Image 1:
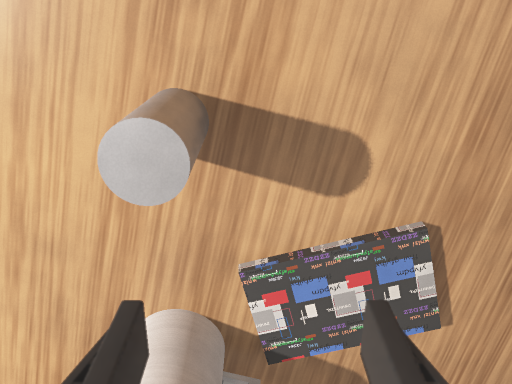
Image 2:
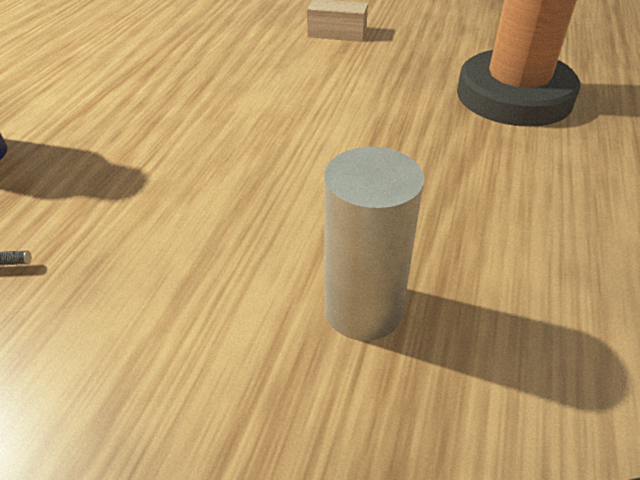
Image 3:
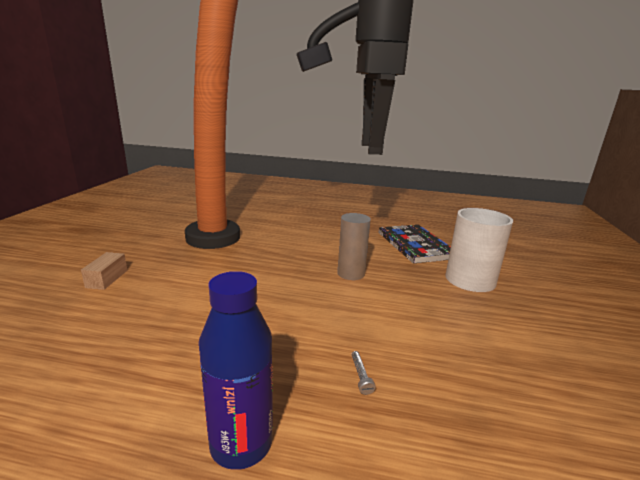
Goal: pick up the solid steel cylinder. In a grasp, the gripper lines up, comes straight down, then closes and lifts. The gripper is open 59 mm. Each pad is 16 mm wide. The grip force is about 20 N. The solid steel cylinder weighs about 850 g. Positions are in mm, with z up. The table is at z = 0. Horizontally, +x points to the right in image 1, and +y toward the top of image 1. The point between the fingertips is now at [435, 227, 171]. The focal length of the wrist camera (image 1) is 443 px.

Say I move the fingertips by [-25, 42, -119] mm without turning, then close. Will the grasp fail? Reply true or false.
true
